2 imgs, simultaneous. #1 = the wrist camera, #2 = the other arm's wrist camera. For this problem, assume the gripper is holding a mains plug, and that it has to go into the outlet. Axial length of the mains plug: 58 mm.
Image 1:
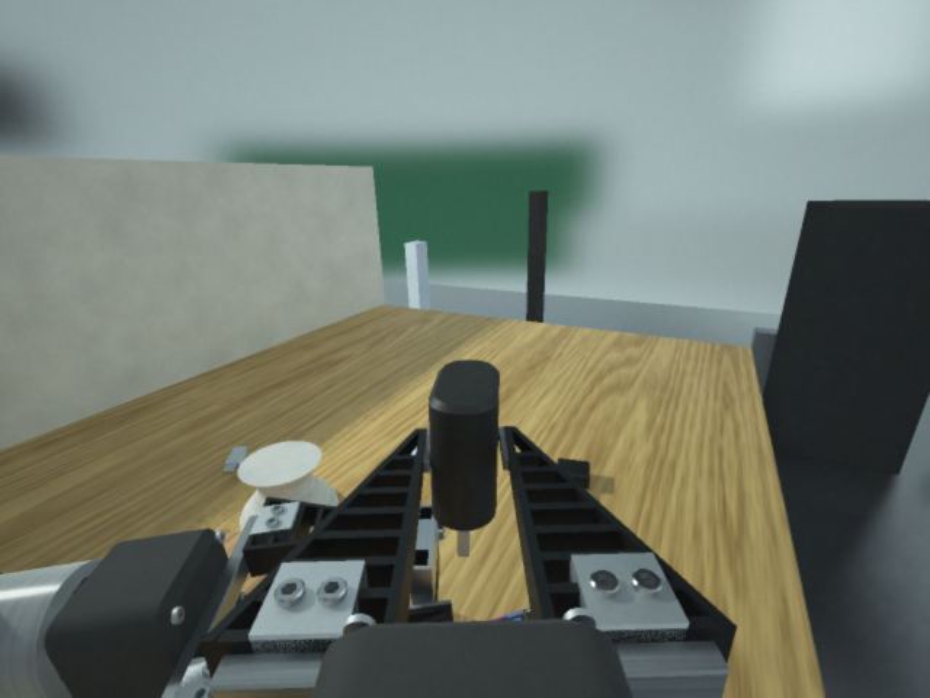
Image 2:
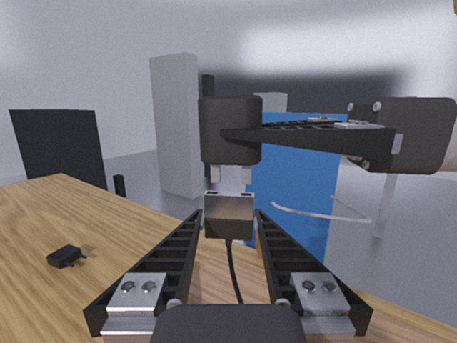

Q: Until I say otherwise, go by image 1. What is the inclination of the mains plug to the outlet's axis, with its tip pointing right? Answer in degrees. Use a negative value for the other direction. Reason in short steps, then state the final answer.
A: Tip at [466, 528]
50 mm back along its center line: [466, 402]
If it were straight, that would be at [463, 404]
The difference has a component of 2.9 px right
At about 3.09 px/mm, that's 2.9 / 3.09 = 0.9 mm
Its tail end leans asin(0.9 / 50) = 1° that way, so its tip points left
Answer: -1
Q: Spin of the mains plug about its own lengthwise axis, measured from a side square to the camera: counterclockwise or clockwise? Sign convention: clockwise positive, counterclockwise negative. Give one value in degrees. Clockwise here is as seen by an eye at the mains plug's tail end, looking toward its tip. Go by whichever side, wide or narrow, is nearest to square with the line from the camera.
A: +5
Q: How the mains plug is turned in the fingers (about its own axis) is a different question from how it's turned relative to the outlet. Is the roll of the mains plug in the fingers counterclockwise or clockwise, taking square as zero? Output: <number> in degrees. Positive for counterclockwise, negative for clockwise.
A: -5
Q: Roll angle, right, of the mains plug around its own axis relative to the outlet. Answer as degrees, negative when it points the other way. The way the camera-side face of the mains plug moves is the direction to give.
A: -5
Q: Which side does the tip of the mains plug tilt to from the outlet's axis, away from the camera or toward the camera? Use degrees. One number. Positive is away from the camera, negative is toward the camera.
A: -2
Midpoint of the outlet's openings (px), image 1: [423, 533]
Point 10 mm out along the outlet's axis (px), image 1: [422, 511]
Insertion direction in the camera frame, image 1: [0.02, 0.93, 0.36]
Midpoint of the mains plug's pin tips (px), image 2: [231, 183]
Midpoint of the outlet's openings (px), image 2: [229, 193]
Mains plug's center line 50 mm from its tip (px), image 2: [229, 109]
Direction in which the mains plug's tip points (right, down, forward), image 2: [0.02, 0.96, 0.27]
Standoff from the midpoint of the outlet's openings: 1.7 mm
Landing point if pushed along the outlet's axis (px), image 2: [231, 185]
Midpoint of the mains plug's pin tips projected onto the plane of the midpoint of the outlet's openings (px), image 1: [466, 532]
